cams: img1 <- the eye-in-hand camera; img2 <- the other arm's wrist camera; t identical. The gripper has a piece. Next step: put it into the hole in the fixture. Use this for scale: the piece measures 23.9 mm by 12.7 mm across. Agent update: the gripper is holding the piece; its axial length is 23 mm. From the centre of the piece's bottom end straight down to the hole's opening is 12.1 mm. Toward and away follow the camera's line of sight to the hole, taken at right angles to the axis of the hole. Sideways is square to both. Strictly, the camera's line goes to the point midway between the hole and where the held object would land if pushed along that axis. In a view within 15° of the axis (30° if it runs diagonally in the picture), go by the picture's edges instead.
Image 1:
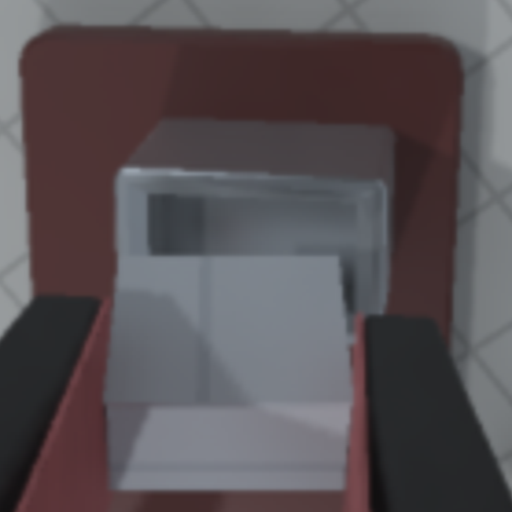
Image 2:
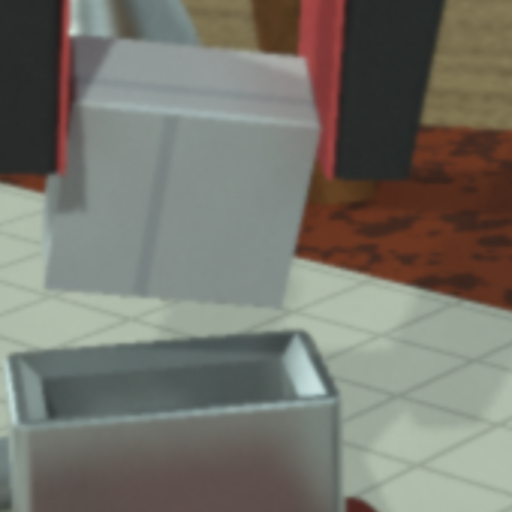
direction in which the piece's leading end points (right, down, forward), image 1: [-0.01, -0.58, 0.82]
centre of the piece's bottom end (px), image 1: (228, 297)
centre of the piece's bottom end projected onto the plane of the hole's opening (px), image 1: (244, 259)
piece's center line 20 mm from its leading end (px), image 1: (228, 430)
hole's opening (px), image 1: (248, 259)
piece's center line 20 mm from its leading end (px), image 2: (190, 99)
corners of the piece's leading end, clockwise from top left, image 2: (41, 217), (269, 237), (281, 311), (43, 292)

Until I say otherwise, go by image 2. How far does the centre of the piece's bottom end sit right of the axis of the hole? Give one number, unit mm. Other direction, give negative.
-0.5

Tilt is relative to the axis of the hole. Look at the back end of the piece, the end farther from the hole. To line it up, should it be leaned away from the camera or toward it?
Away

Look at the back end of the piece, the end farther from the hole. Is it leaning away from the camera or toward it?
Toward it
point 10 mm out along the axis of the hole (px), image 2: (165, 282)
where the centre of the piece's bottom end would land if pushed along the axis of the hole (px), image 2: (164, 375)

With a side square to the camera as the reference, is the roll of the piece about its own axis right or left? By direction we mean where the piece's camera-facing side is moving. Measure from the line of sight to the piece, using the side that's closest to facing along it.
right
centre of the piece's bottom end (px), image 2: (159, 263)
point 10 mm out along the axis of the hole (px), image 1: (235, 290)
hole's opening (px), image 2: (169, 374)
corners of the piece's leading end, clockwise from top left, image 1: (119, 253), (338, 254), (332, 338), (124, 338)

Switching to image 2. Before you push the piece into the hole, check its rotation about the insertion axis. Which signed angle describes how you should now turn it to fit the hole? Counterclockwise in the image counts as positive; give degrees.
+2.2°

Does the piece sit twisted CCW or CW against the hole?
It sits twisted 2.2° CW.

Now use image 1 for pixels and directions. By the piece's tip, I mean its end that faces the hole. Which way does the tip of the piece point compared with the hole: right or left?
Left

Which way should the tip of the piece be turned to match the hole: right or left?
Right
